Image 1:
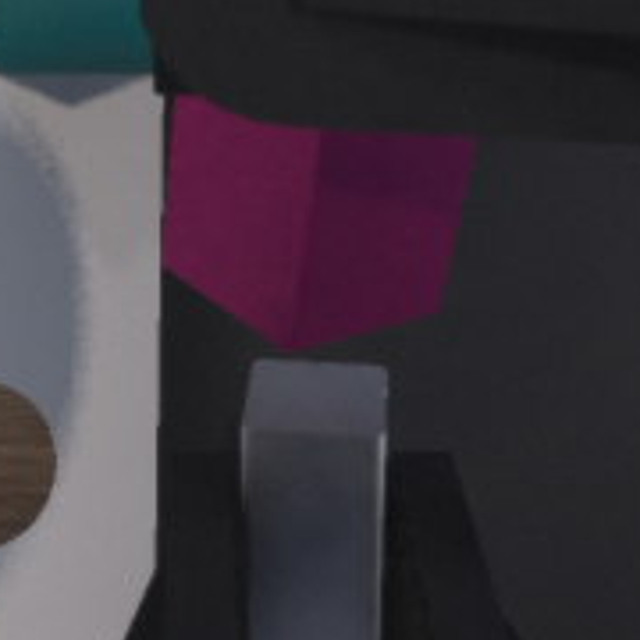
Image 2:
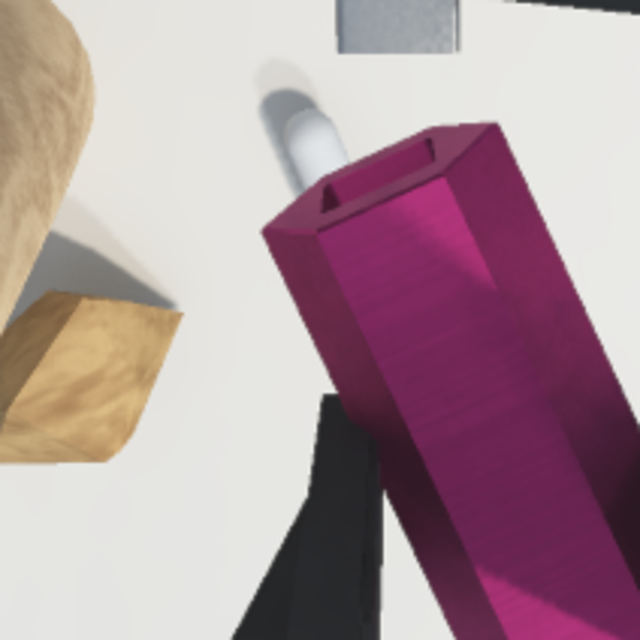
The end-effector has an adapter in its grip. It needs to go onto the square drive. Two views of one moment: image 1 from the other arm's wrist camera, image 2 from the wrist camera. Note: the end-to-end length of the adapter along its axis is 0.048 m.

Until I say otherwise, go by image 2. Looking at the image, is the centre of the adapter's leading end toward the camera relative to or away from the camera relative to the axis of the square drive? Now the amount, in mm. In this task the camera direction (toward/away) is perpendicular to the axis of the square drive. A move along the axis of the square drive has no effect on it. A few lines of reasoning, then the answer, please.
Image 2: leading end at (377, 174), square drive at (398, 37)
Image 1: leading end at (307, 229), square drive at (316, 396)
Let g be the gap along the axis, d the offset away from image 2's camera, and s the offset to the right in image 2
s ≈ -1.7 mm
In image 2 it looks 11.0 mm out along the axis: 0.96 g - 0.27 d = 11.0
In image 1 it looks -0.8 mm across the axis (right is positive): -1.0 d - 0.05 s = -0.8
Solving: g = 11.7 mm, d = 0.9 mm
Answer: away, 0.9 mm
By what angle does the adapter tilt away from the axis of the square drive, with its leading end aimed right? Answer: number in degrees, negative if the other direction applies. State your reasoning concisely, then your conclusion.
Leading end at (377, 174)
30 mm back along its center line: (532, 502)
If it were straight, that would be at (381, 513)
The difference has a component of 149.7 px right
At about 12.11 px/mm, that's 149.7 / 12.11 = 12.4 mm
Its tail end leans asin(12.4 / 30) = 24° that way, so its leading end points left
Answer: -24
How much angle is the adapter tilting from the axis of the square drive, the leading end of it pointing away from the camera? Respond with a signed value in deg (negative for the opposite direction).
7
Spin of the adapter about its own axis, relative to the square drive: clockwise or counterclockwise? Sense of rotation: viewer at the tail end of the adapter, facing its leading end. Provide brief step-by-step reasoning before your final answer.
Across its leading end, its midline runs from (266, 225) to (490, 122)
Matched to the square drive, that would run from (266, 224) to (490, 123)
So it's rolled about 2° clockwise
Answer: clockwise
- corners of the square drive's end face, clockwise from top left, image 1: (253, 358), (387, 366), (384, 437), (241, 428)
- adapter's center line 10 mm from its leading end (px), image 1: (322, 129)
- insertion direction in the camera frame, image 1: [0.01, 0.96, 0.29]
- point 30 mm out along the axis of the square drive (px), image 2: (400, 389)
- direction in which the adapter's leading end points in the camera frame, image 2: [-0.42, -0.91, -0.06]
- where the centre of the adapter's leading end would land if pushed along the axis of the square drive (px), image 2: (376, 34)
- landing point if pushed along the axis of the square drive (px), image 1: (305, 383)
